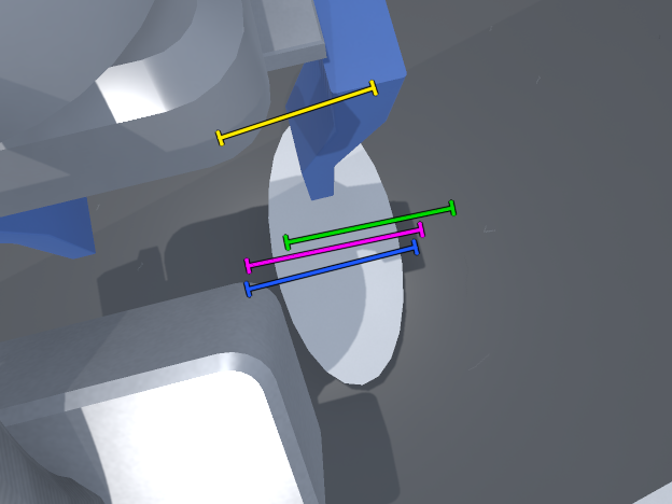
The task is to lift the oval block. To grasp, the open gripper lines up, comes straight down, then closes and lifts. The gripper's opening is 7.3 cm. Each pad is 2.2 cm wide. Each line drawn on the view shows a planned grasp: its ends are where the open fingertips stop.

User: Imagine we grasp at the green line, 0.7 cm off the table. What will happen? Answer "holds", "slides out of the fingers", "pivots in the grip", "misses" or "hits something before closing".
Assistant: hits something before closing
